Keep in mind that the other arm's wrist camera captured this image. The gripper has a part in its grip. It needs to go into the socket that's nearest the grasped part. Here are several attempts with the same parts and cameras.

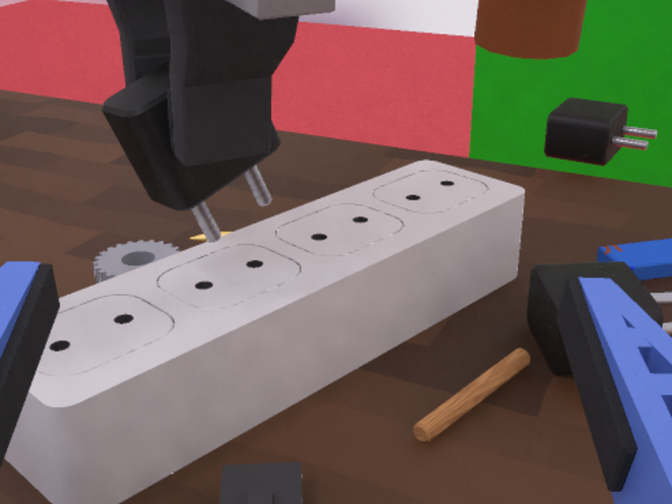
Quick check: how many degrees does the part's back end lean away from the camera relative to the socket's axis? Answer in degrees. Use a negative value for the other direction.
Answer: -4

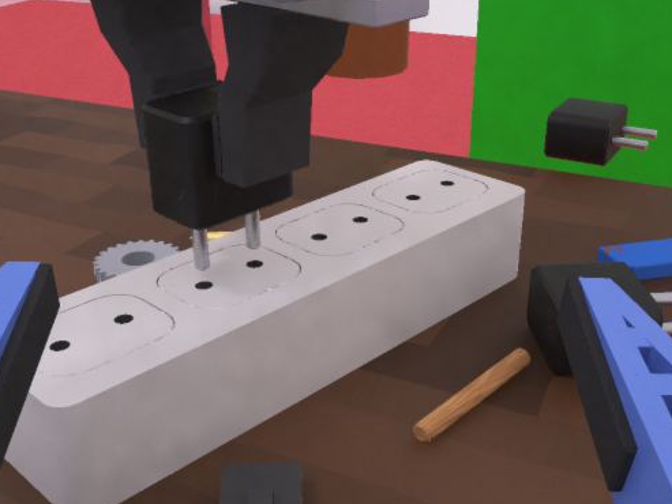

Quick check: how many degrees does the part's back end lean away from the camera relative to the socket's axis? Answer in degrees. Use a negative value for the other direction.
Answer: 0

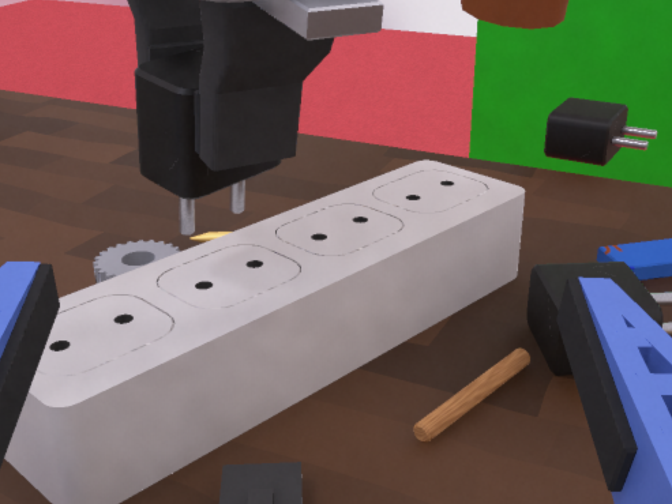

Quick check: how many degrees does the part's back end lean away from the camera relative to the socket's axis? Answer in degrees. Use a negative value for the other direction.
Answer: -7

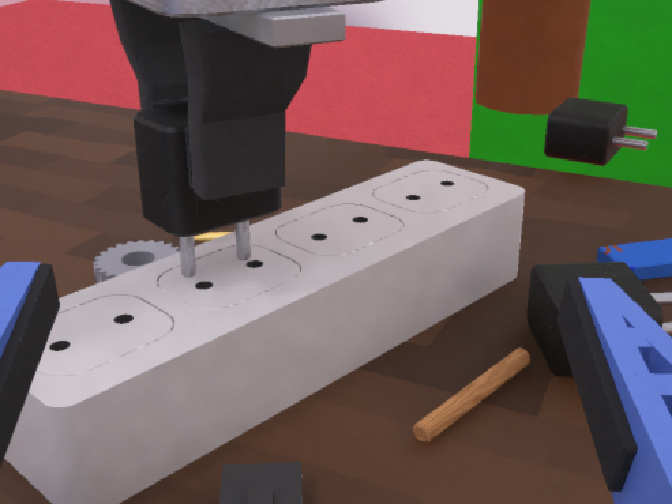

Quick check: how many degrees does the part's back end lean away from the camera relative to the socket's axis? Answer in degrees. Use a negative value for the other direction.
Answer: 2

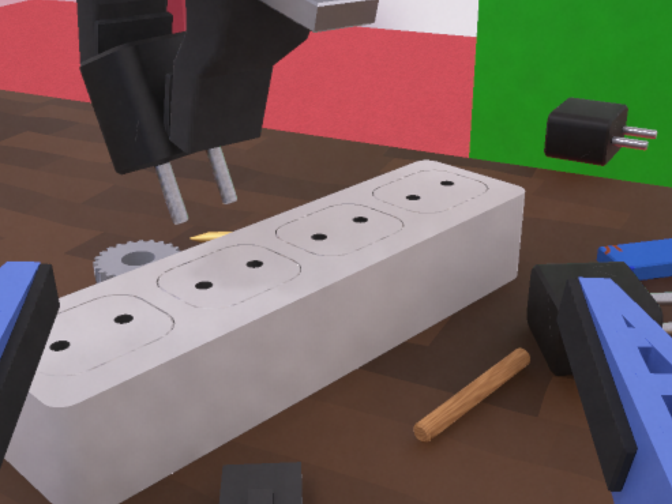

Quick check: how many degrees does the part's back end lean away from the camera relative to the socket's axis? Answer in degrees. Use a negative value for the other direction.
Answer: 17

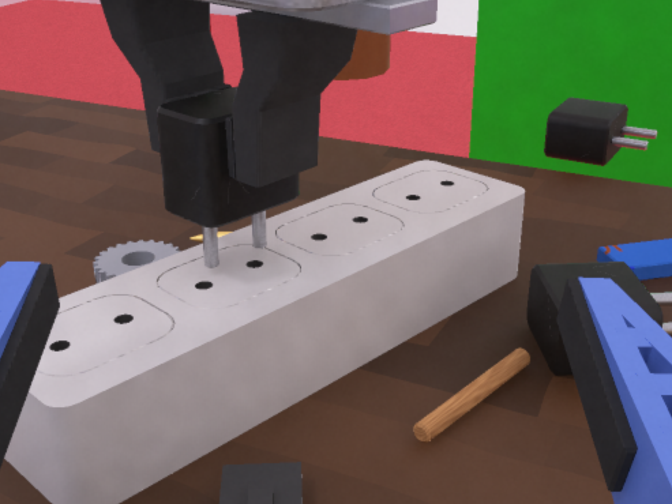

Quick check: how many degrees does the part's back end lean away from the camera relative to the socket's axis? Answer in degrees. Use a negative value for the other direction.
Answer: 1
